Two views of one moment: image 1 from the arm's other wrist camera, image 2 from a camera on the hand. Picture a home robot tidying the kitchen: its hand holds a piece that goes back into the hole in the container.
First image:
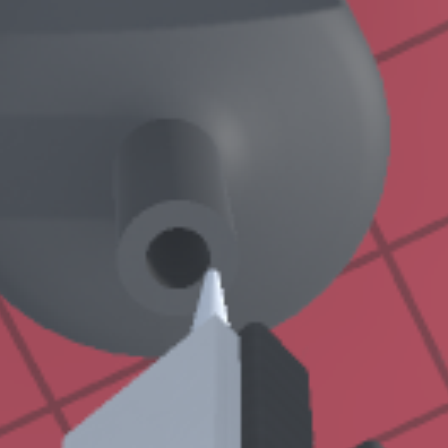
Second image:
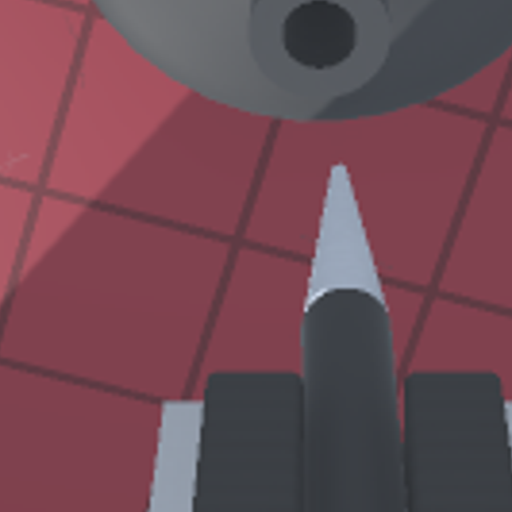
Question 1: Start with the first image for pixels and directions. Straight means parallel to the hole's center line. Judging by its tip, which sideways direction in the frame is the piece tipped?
Right

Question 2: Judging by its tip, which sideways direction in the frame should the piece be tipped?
Left

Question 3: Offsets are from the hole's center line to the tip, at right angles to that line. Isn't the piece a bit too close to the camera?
Yes

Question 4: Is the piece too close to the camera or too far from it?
Too close

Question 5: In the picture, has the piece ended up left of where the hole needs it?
No

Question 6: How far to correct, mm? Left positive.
2.9 mm
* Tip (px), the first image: (212, 275)
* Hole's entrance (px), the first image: (178, 258)
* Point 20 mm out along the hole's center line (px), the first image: (188, 348)
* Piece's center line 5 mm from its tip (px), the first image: (211, 301)
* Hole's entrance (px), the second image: (319, 34)
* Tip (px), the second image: (339, 171)
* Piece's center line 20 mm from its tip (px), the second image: (344, 293)
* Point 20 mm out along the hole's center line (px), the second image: (318, 153)
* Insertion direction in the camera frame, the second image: [0.00, -0.34, 0.94]
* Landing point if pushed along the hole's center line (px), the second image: (338, 84)
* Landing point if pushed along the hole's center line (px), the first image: (202, 216)
